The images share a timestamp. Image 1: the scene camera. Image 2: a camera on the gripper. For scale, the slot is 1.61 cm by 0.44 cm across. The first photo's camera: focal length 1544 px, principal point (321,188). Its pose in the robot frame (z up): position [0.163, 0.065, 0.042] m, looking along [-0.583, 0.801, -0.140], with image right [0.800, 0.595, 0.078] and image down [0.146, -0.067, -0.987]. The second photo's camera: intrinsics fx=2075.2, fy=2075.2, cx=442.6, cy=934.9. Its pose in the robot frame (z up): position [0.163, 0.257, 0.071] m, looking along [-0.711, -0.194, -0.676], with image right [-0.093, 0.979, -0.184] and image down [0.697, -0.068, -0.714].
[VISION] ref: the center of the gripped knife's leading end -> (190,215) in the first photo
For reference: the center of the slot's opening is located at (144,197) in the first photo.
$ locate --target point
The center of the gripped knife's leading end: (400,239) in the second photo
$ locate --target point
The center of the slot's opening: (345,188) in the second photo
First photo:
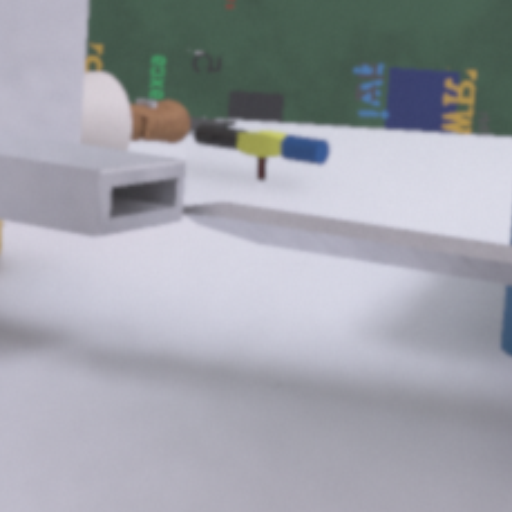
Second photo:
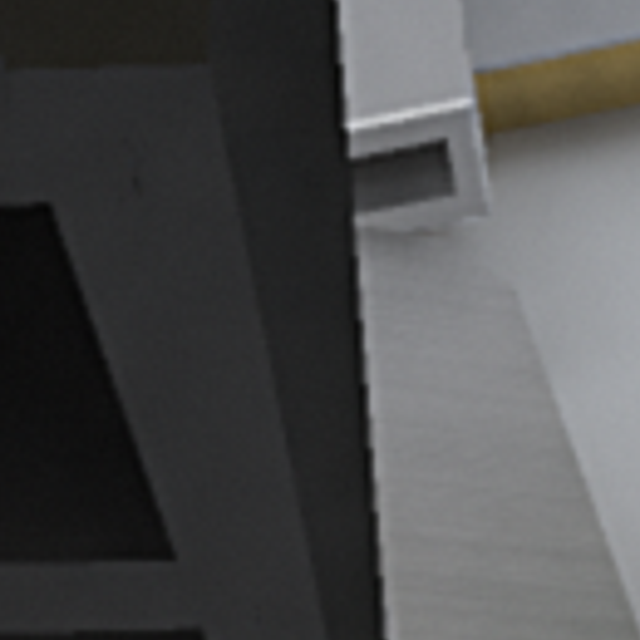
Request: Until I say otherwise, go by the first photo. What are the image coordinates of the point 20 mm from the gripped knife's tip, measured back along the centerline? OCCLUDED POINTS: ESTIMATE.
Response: (320,235)

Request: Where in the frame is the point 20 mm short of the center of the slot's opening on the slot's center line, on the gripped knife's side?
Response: (266,217)

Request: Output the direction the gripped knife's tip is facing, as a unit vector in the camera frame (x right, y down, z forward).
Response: [-0.91, -0.13, 0.38]

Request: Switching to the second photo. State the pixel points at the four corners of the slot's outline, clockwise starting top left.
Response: (232,181), (447,137), (457,195), (246,237)

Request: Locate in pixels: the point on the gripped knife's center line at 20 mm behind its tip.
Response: (437,368)

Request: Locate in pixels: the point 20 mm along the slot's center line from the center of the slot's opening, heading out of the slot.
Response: (349,313)

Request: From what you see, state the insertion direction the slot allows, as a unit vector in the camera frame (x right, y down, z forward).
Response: [-0.05, -0.68, 0.73]

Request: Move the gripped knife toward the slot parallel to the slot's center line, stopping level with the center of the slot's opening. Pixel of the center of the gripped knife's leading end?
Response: (398,206)

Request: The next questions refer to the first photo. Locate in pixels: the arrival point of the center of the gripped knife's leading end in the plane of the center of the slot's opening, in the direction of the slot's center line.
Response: (157,209)

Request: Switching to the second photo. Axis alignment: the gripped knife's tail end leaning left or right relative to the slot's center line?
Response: right

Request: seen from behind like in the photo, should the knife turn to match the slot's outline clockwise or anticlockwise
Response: anticlockwise

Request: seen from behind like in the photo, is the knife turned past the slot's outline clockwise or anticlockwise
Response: clockwise

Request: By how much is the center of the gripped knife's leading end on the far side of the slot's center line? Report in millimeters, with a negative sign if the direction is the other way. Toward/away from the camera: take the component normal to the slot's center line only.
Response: +1.5

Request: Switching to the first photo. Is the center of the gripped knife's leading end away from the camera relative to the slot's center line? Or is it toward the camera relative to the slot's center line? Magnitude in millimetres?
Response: 3.9 mm away
